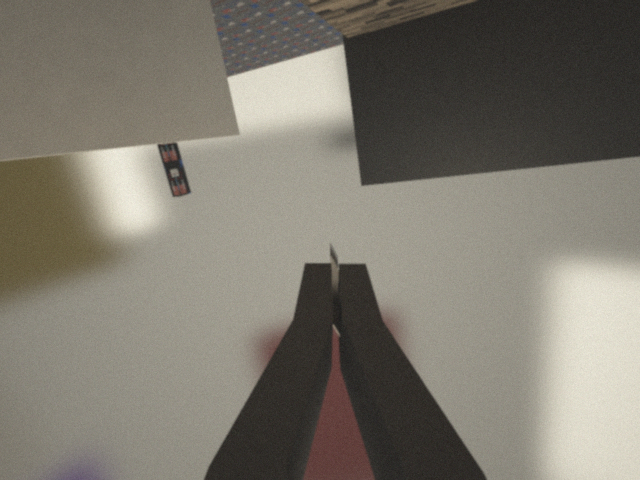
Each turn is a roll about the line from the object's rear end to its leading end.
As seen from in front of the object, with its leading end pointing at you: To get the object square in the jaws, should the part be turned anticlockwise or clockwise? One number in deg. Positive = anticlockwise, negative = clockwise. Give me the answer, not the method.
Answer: 25

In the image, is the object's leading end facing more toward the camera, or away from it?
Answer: Away

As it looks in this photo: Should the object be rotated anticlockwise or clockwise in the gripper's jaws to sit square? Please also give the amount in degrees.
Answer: Clockwise, 25°

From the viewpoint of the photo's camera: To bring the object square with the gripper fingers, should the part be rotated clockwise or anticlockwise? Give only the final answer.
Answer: Clockwise
